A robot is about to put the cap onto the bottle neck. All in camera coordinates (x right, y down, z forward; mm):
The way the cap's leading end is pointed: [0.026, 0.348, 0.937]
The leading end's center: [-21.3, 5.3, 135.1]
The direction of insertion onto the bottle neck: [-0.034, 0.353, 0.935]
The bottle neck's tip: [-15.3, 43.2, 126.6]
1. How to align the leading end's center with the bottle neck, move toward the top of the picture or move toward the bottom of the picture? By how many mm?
38 mm down
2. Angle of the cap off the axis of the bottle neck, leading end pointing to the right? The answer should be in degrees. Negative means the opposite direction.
3
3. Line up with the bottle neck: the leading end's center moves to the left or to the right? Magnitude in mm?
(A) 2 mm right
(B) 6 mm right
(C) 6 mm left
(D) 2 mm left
B
